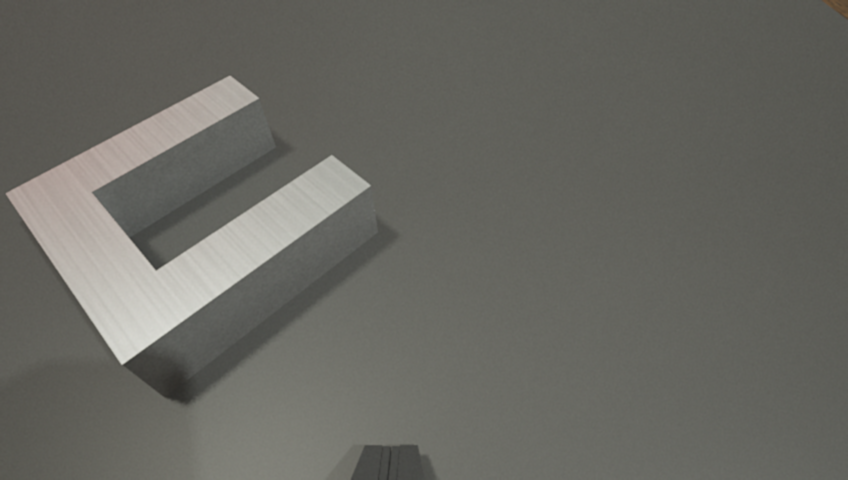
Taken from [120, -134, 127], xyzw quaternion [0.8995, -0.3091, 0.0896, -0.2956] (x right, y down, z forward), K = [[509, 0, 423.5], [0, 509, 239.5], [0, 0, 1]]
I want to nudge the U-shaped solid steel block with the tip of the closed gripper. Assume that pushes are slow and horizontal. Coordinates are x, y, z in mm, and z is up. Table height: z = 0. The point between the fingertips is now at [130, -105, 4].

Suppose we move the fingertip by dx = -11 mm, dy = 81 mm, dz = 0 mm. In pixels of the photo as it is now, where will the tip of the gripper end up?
[204, 249]

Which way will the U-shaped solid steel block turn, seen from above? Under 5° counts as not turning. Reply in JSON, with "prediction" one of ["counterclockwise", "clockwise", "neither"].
{"prediction": "neither"}
